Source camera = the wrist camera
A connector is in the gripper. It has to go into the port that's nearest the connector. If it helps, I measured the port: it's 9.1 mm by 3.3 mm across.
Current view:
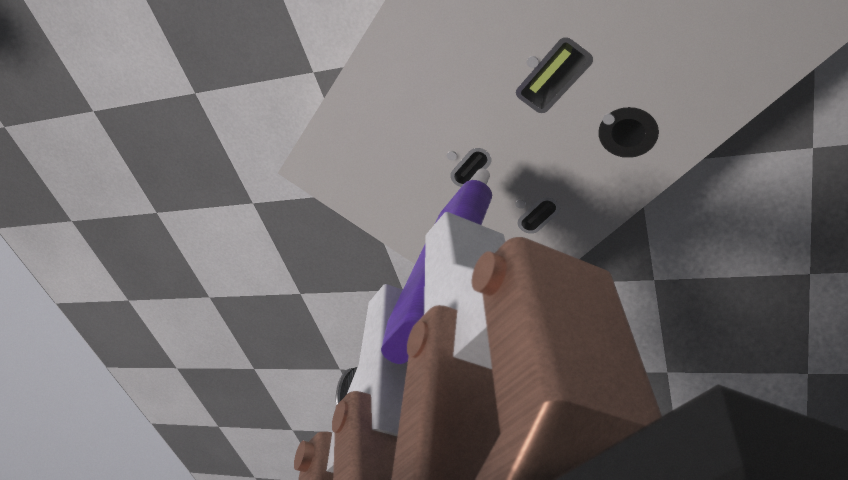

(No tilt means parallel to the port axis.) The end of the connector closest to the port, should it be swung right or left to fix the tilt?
It should be swung left.
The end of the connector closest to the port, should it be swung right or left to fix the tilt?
It should be swung left.
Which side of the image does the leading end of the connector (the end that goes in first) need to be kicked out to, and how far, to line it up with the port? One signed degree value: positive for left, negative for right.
2°
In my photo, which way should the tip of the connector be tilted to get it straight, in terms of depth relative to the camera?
Toward the camera
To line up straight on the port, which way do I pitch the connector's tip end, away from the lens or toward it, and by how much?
Toward the lens, 2°
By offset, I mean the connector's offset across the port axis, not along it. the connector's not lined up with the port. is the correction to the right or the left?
to the left
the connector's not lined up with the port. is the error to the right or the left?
to the right
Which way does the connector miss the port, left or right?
right
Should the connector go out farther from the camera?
Yes
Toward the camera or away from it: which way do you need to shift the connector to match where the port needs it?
Away
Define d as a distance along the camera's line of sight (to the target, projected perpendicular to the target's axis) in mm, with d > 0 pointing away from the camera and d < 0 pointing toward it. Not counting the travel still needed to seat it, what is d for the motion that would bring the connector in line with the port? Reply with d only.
3.3
